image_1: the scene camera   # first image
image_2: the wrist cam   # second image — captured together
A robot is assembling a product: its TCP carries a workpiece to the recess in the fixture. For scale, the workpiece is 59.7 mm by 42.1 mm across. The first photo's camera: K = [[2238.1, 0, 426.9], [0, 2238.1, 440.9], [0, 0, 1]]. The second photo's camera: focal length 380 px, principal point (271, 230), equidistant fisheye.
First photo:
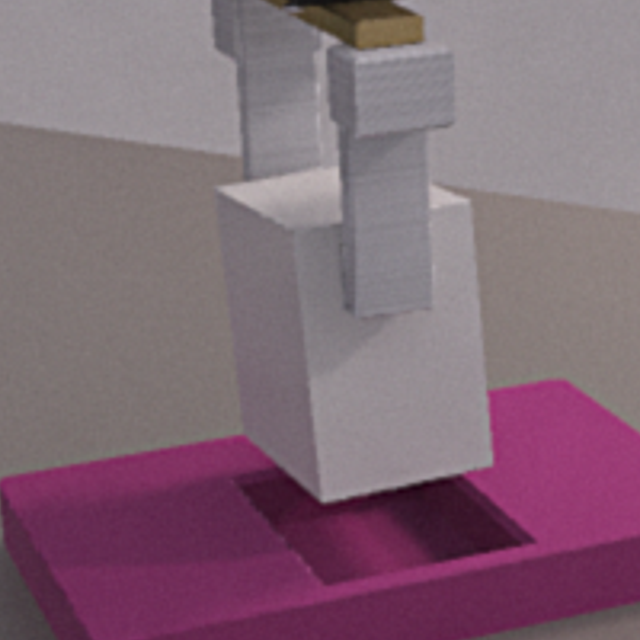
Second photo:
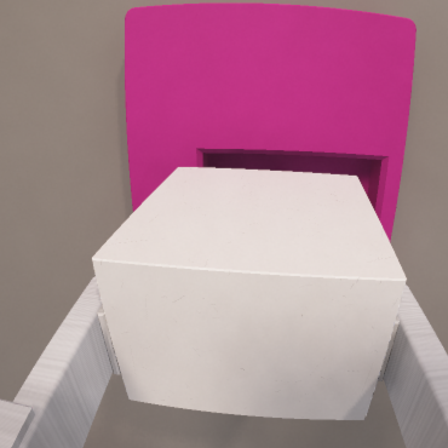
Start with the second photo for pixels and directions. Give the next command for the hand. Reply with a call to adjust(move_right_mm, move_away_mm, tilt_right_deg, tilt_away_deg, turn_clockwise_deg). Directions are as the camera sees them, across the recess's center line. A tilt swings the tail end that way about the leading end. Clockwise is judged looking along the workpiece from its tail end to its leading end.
adjust(9.8, 2.3, 5, -1, 0)
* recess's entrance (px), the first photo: (377, 508)
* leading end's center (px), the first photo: (364, 450)
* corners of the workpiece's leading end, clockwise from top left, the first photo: (243, 435), (400, 403), (493, 466), (322, 503)
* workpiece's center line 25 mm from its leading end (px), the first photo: (353, 350)
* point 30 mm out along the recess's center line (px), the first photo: (371, 390)
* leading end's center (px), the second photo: (264, 228)
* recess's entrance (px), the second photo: (290, 219)
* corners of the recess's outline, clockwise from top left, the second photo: (201, 154), (383, 161), (366, 275), (205, 272)
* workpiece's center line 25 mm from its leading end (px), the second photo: (258, 264)
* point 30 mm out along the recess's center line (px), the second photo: (297, 256)
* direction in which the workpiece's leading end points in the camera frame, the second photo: [0.06, -0.43, 0.90]
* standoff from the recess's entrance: 11.1 mm
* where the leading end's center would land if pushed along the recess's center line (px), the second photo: (264, 216)
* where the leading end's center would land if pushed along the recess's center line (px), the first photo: (366, 492)

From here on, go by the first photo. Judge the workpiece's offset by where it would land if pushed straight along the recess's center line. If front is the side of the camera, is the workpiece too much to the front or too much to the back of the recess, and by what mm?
Too much to the back, 9.8 mm.

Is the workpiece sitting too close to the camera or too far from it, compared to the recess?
Too far
